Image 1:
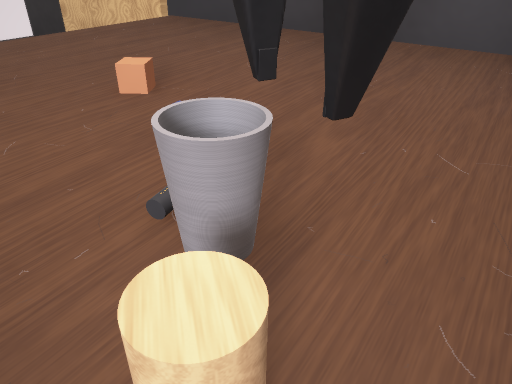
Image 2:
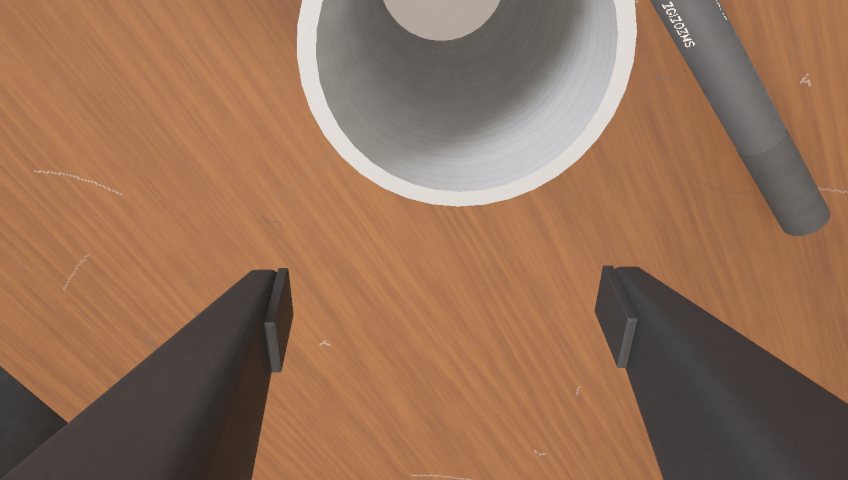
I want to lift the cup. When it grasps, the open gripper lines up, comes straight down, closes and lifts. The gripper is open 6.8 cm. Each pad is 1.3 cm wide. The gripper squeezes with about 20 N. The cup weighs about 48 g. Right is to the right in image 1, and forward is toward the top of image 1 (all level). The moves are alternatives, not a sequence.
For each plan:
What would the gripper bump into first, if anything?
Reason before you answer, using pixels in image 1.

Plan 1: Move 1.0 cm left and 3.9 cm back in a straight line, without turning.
Path of the gripper's tip: (296, 95) to (282, 120)
Height above the table: 9.1 cm to 9.1 cm
Nothing is in the way.
Answer: Nothing

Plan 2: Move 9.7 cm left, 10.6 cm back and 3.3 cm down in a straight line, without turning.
Path of the gripper's tip: (296, 95) to (61, 264)
Height above the table: 9.1 cm to 5.8 cm
After 2.5 cm, a finger hits the cup at (232, 98).
Answer: The cup

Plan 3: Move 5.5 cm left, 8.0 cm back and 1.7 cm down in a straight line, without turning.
Path of the gripper's tip: (296, 95) to (178, 194)
Height above the table: 9.1 cm to 7.4 cm
After 3.0 cm, a finger hits the cup at (242, 100).
Answer: The cup
